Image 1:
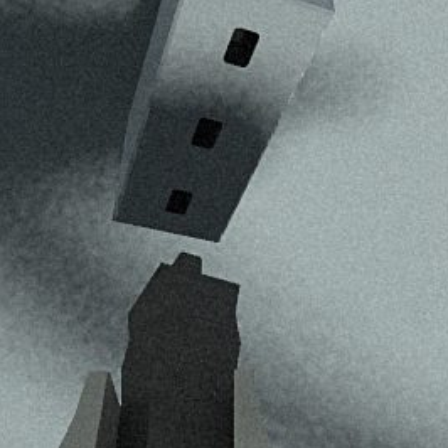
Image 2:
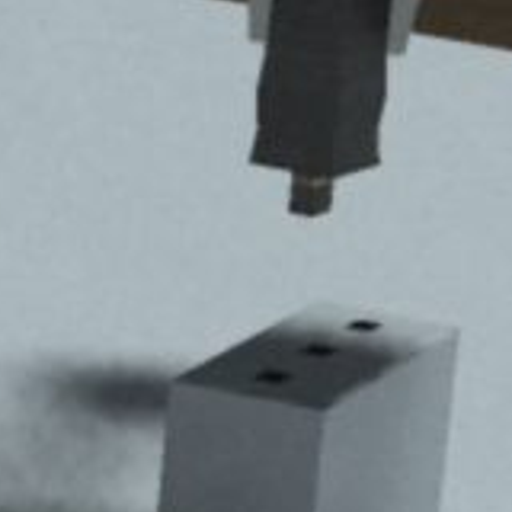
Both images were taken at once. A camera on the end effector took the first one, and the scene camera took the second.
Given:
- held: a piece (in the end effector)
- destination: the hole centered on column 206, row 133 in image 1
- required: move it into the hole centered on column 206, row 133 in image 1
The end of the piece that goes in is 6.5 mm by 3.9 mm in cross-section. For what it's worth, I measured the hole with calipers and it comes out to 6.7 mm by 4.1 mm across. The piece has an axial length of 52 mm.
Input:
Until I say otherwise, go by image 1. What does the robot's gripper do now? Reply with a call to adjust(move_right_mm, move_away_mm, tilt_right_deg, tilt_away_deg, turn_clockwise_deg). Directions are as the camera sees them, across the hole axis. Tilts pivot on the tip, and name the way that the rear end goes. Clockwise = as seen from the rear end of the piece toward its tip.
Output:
adjust(2.6, -9.3, 0, 0, -7)
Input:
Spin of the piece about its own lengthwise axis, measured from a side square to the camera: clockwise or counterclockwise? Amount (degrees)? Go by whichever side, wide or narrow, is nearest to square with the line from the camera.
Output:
Clockwise, 20°
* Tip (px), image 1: [184, 265]
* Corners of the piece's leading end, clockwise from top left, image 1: [180, 250], [203, 256], [188, 279], [165, 272]
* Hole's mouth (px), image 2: [319, 350]
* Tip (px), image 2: [309, 212]
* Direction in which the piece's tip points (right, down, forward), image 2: [-0.07, 0.97, 0.24]
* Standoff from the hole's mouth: 21.6 mm
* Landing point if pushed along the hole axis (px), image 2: [293, 363]
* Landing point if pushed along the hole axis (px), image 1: [189, 171]
